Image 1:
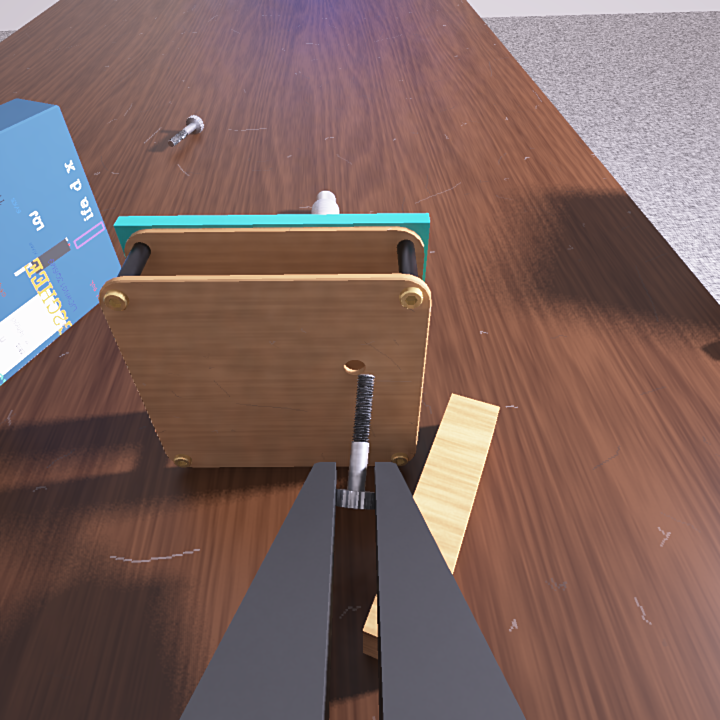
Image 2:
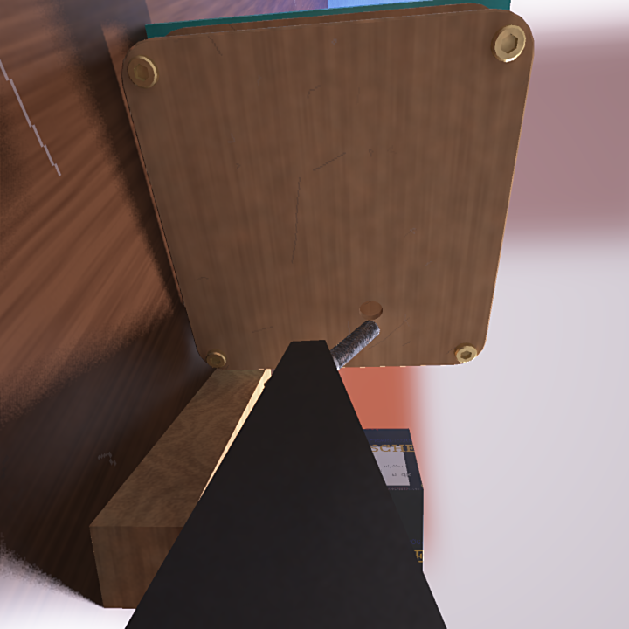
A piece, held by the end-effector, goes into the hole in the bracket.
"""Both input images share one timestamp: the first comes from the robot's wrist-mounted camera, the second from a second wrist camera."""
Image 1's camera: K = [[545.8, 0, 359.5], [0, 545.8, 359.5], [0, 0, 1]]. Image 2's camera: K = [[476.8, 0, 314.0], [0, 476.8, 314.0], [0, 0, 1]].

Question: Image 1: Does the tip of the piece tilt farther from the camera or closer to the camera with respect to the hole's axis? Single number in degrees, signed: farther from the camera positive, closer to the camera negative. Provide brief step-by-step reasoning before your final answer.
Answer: If it were straight, the piece would be seen about 46° from end-on
It's seen about 80° from end-on
Its tail end leans 80 - 46 = 34° farther from the camera, so its tip points closer to the camera
=> -34
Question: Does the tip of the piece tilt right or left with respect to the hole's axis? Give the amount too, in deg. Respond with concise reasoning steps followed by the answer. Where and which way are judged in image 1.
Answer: Tip at (366,375)
30 mm back along its center line: (356,484)
If it were straight, that would be at (367,465)
The difference has a component of 11.1 px left
At about 3.9 px/mm, that's 11.1 / 3.9 = 2.8 mm
Its tail end leans asin(2.8 / 30) = 5° that way, so its tip points right
=> 5 degrees right
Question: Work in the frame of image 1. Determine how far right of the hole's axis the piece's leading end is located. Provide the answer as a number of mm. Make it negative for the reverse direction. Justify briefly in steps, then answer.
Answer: Tip at (366,375), hole at (354,367)
Gap along the axis ≈ 3.4 mm
Pushed straight in, it lands at (366,367)
Its miss has a component of 11.4 px right
Scale that way ≈ 3.5 px/mm
Offset = 11.4 / 3.5 = 3.3 mm
=> 3.3
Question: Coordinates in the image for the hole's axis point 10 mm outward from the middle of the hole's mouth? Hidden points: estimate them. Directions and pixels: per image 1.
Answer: (354,393)
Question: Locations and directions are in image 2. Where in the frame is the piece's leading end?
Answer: (371,328)
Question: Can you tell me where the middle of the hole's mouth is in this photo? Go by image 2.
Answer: (370,310)
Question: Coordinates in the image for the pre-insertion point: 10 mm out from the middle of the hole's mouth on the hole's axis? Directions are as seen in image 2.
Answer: (372,333)
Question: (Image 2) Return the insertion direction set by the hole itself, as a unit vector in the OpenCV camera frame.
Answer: [0.05, -0.58, 0.81]
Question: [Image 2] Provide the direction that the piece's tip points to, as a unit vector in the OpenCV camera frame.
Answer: [0.60, -0.42, 0.69]
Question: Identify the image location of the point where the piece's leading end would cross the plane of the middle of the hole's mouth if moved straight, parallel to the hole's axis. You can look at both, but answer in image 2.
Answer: (371,320)
